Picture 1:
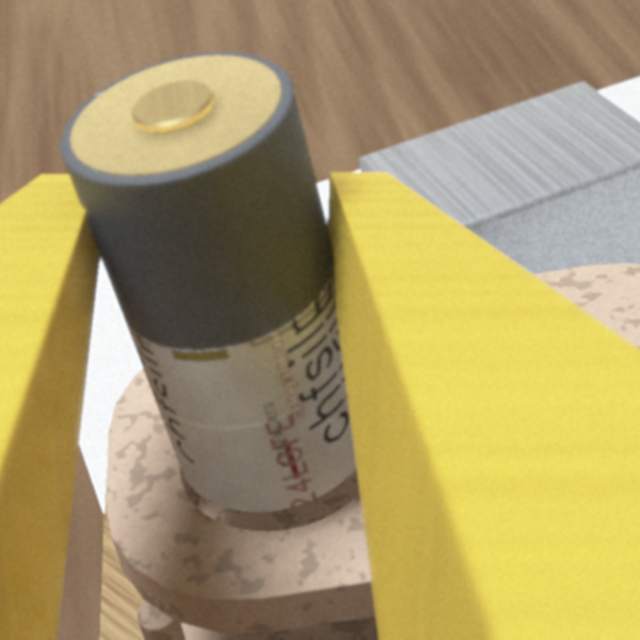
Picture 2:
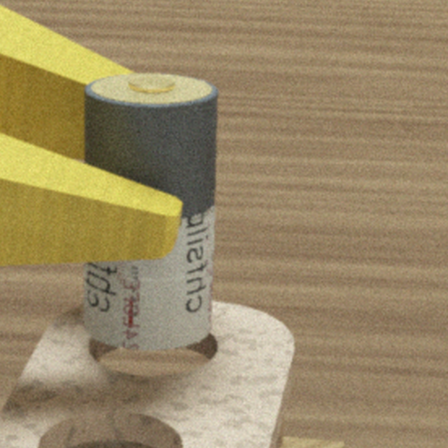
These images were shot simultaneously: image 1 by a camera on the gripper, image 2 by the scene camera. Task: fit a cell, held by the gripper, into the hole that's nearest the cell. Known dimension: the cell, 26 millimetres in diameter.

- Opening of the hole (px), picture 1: (277, 453)
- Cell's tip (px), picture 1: (276, 435)
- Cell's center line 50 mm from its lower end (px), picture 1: (174, 111)
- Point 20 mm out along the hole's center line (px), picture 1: (254, 338)
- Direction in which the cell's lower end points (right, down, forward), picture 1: [0.24, 0.79, 0.56]
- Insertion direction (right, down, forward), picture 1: [0.16, 0.81, 0.56]
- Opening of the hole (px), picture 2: (153, 345)
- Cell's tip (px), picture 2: (147, 327)
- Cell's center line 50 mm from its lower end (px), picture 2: (151, 88)
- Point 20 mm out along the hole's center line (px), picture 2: (154, 255)
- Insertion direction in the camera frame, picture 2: [-0.03, 0.94, 0.35]
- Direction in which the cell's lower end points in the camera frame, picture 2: [-0.03, 0.96, 0.28]
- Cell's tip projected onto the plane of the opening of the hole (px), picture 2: (147, 345)
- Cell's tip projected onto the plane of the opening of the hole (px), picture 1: (280, 459)

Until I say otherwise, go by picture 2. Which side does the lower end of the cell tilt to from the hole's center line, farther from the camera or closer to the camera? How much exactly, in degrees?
Closer, 4°

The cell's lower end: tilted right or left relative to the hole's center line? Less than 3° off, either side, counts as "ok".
ok

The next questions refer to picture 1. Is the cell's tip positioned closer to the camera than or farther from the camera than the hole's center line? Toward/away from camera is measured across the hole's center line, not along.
Closer

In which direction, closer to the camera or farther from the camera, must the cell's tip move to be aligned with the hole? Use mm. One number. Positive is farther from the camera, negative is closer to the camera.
1.1

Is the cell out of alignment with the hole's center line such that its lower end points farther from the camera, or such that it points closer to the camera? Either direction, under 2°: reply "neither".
neither
